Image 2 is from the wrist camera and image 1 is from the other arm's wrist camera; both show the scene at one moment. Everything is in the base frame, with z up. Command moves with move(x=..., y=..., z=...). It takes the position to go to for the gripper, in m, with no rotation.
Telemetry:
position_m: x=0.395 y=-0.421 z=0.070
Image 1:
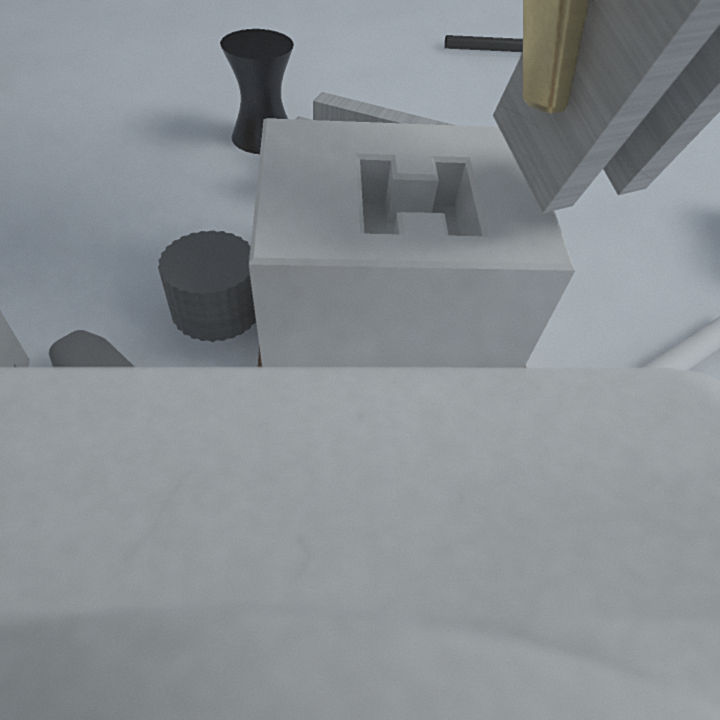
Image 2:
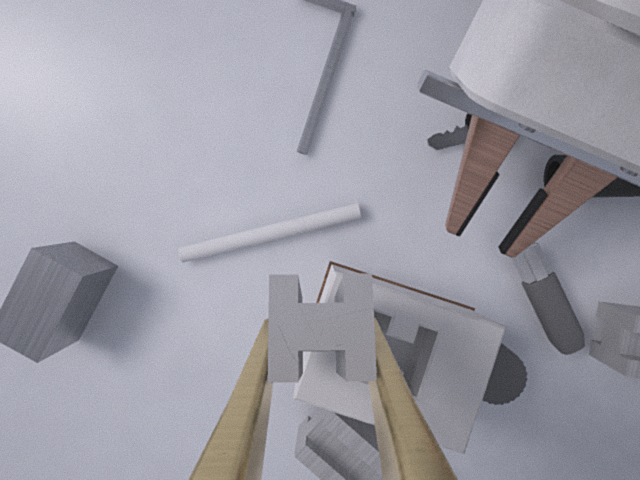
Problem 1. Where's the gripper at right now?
x=0.395 y=-0.421 z=0.070
